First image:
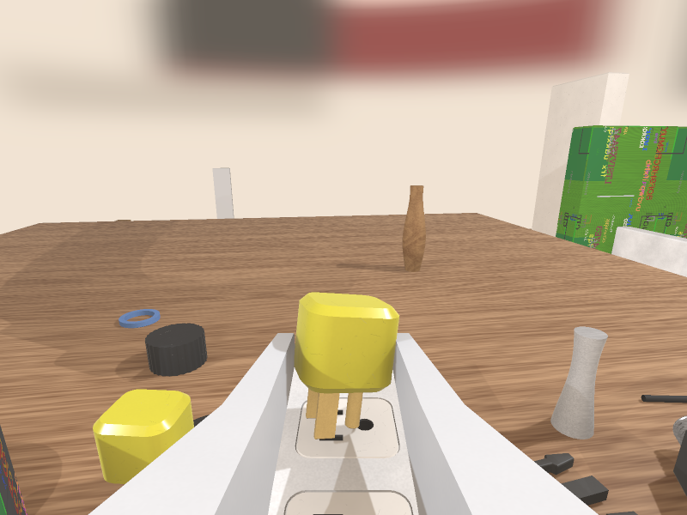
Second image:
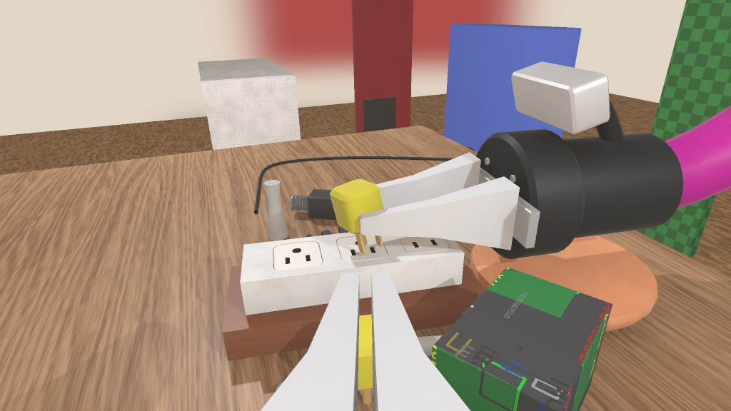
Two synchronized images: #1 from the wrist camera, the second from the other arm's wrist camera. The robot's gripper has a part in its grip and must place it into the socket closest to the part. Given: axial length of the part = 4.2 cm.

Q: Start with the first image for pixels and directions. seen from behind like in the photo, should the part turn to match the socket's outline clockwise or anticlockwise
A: clockwise
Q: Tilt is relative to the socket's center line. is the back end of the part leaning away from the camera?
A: yes
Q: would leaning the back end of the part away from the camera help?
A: no
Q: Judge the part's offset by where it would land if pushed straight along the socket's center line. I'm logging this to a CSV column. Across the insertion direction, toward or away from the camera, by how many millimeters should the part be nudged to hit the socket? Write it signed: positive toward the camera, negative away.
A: -4
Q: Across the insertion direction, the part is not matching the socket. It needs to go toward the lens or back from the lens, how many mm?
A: Back from the lens, 4 mm.
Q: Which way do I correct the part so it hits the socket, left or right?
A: right
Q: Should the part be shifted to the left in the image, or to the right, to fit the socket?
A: It should be shifted to the right.
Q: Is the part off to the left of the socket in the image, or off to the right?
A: It's off to the left.
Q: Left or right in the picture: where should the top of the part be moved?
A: Left
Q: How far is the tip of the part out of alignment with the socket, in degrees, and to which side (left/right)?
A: 6 degrees, left
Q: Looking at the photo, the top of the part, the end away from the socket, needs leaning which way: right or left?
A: left
